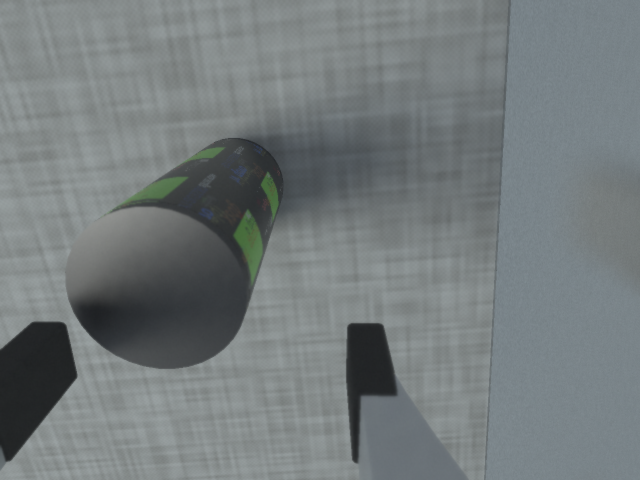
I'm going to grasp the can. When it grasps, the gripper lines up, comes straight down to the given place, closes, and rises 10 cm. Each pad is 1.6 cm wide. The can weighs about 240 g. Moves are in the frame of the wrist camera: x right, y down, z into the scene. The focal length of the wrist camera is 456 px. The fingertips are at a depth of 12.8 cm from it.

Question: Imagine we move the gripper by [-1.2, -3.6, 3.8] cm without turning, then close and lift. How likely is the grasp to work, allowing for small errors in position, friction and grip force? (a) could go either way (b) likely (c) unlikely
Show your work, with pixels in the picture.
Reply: Open fingertips: [97, 227] and [308, 228]
Their height above the table: 9.7 cm
Way in: clear.
The fingers overlap it by 3.7 cm from their tips.
Width at the pads: 5.3 cm
Once gripped, the pads press on it head-on.
Weight: about 240 g
Center of mass: [209, 221], 0.8 cm horizontally from the middle of where it's gripped
The pads can hold that.
Answer: b
